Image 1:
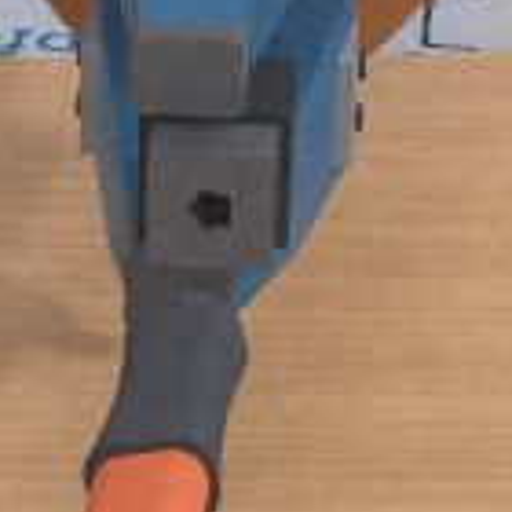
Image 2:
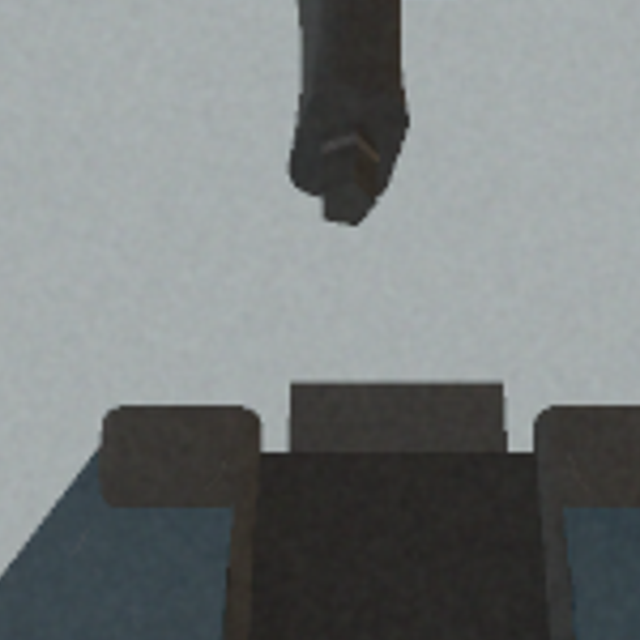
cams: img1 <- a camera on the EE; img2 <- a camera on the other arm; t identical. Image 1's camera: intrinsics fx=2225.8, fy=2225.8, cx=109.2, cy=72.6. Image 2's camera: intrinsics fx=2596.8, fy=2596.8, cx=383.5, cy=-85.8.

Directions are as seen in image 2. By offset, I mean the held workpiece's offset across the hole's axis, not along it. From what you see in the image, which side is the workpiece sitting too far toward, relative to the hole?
The left
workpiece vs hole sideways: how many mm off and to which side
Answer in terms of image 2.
3 mm, left
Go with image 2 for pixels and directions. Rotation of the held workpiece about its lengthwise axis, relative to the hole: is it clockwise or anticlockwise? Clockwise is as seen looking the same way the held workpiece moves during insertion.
anticlockwise
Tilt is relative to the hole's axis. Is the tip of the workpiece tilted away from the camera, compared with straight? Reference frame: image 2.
Yes
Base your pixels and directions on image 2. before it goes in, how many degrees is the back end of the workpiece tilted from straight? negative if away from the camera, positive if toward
+3°
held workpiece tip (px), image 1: (196, 308)
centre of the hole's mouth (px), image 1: (210, 211)
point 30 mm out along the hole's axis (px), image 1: (191, 354)
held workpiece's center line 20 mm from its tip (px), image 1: (167, 422)
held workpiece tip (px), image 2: (346, 205)
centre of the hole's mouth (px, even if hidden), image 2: (396, 464)
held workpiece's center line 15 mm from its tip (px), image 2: (349, 81)
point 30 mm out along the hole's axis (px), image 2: (395, 184)
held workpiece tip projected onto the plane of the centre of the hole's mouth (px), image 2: (341, 467)
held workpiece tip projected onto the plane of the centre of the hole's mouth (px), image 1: (213, 180)
